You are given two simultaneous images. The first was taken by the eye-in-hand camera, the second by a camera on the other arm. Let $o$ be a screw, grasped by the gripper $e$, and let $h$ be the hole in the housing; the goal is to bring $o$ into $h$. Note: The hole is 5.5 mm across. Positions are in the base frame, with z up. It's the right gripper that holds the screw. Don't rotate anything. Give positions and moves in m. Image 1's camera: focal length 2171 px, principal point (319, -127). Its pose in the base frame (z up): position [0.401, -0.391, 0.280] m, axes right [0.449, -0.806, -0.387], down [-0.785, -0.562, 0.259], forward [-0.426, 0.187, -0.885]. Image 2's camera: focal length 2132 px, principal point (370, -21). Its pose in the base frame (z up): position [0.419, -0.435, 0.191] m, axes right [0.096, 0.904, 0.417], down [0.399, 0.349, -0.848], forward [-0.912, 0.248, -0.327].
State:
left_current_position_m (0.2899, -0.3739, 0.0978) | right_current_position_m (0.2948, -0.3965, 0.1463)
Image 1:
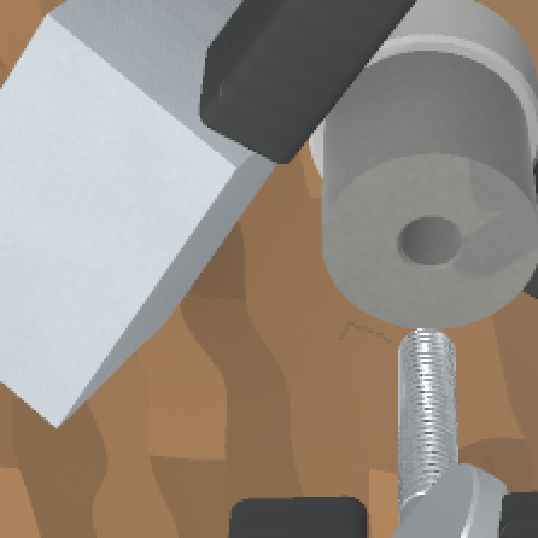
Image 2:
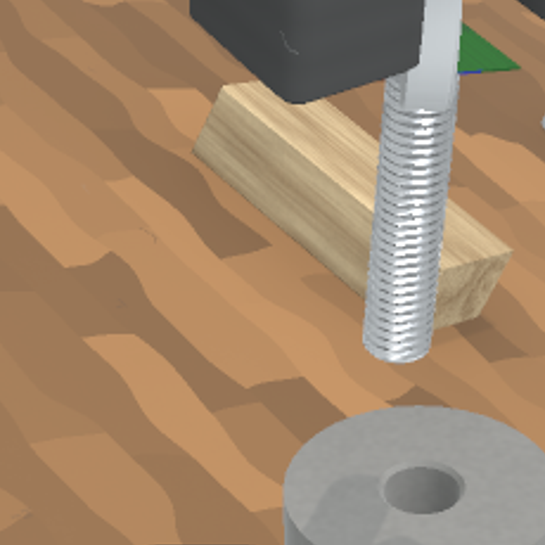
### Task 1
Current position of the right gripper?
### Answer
(0.2948, -0.3965, 0.1463)
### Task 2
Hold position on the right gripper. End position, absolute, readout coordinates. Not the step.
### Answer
(0.2948, -0.3965, 0.1463)
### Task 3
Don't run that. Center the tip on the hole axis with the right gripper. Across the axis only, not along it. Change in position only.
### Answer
(0.0041, 0.0013, 0.0006)
